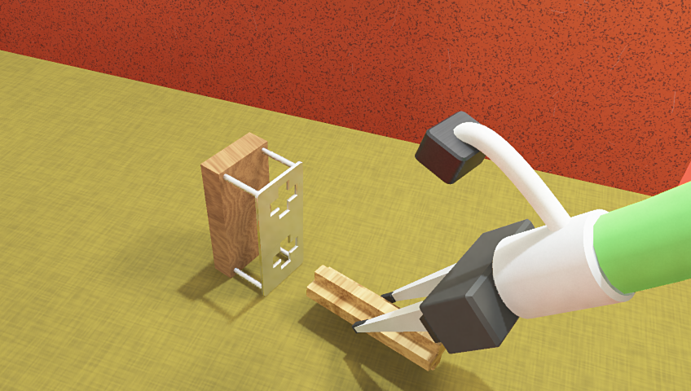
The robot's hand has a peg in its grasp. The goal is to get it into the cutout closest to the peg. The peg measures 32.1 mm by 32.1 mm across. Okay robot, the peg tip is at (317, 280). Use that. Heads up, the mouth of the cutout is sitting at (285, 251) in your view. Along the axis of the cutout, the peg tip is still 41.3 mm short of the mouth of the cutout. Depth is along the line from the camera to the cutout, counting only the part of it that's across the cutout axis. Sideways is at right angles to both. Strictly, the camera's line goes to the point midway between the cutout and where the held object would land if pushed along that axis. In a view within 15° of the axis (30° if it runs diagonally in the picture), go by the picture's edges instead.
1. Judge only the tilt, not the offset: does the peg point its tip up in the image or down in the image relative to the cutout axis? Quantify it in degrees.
0°
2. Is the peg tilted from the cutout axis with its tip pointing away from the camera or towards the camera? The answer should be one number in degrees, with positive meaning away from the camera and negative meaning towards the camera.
0
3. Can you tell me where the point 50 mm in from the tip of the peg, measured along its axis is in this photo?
(363, 308)
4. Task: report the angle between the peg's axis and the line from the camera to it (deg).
66°
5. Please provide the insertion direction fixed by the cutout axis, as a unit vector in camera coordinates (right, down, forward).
[-0.80, -0.41, 0.43]
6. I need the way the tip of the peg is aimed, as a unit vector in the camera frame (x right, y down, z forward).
[-0.80, -0.41, 0.43]
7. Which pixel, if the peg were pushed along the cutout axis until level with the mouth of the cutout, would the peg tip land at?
(281, 259)
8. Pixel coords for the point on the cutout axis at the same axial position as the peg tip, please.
(321, 273)
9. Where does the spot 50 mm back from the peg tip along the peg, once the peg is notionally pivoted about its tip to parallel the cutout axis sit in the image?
(363, 308)
